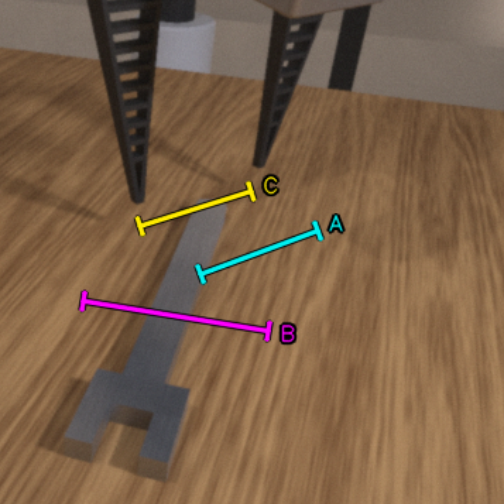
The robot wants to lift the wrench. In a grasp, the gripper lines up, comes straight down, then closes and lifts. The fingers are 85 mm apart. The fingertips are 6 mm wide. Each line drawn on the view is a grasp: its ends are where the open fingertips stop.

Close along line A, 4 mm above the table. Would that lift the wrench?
No.
